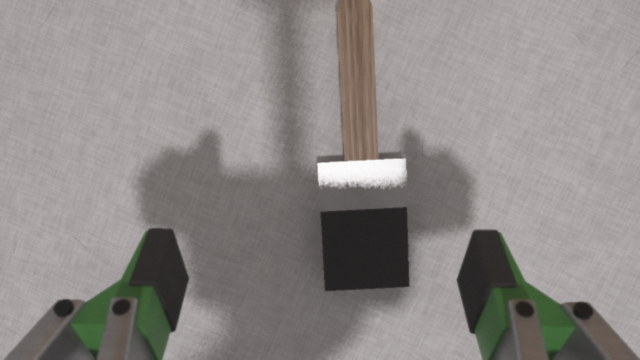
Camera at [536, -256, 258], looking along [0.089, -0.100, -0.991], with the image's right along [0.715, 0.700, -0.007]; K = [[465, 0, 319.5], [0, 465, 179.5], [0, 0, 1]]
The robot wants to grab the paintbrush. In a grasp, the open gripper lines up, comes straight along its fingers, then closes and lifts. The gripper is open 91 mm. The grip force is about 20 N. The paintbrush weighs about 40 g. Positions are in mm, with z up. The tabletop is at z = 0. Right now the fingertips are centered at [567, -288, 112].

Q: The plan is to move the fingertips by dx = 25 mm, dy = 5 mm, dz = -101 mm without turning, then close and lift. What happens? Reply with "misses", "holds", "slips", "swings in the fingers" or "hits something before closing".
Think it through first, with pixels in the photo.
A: Open fingertips: [277, 224] and [445, 225]
Their height above the table: 11 mm
Way in: clear.
The fingers overlap it by 10 mm from their tips.
Width at the pads: 46 mm
Once gripped, the pads press on it head-on.
Weight: about 40 g
Center of mass: [361, 172]
The pads can hold that.
Answer: holds
